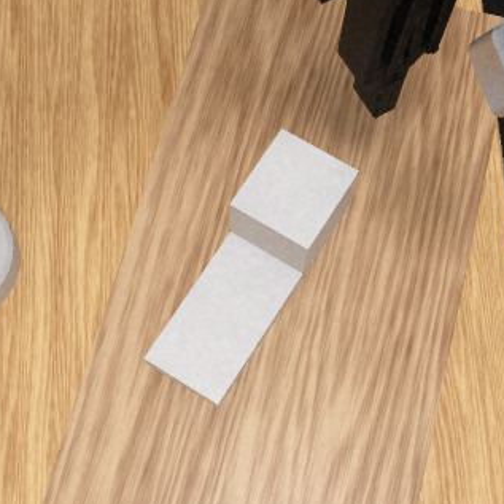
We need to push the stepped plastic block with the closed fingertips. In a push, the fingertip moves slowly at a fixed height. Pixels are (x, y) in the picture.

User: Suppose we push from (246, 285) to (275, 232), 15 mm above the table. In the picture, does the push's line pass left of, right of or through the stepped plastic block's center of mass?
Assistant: Through it

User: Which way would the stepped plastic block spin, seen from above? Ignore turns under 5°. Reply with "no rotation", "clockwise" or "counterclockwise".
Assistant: no rotation
